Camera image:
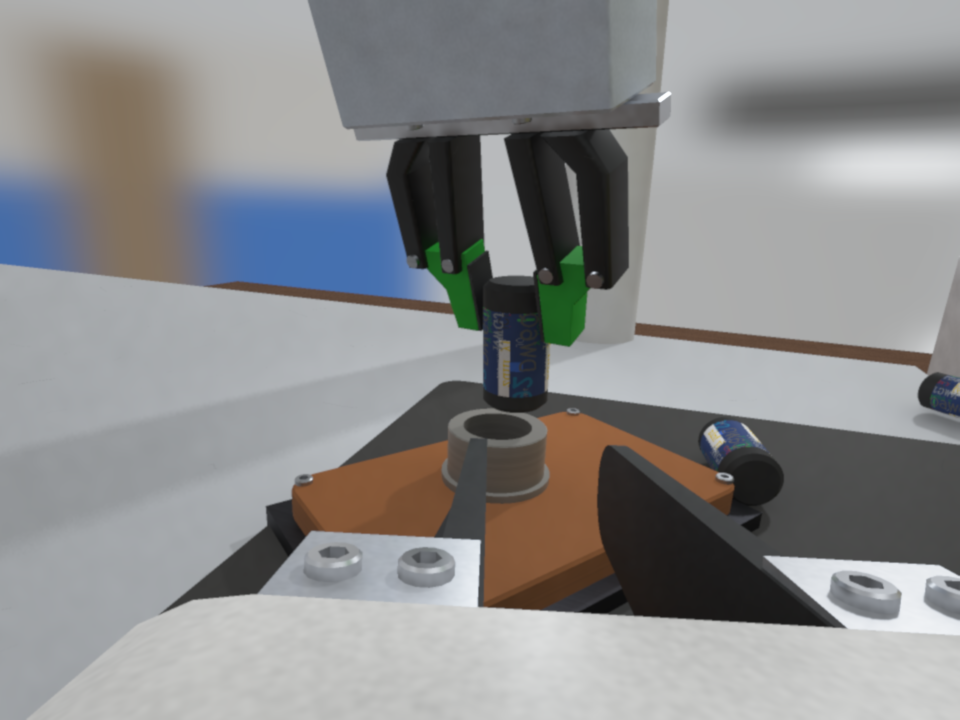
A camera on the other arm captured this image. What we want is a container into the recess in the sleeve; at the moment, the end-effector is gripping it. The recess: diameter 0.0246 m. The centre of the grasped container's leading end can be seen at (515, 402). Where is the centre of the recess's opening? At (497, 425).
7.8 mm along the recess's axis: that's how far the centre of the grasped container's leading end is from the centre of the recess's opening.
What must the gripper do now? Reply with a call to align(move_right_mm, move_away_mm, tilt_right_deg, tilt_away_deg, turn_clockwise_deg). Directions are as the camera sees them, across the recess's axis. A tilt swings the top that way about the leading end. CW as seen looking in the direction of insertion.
align(-5.7, -3.8, 2, 3, 0)

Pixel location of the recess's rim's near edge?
(496, 439)

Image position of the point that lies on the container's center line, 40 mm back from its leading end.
(517, 292)

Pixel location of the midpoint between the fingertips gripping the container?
(519, 327)

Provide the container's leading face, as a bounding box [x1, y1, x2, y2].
[488, 392, 541, 413]

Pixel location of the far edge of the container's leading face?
(515, 392)

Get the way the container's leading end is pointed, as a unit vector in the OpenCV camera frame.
[0.00, 0.95, 0.32]

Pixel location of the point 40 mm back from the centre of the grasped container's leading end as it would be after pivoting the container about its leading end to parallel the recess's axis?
(521, 291)

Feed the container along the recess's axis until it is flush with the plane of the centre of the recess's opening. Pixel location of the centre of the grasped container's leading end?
(513, 422)
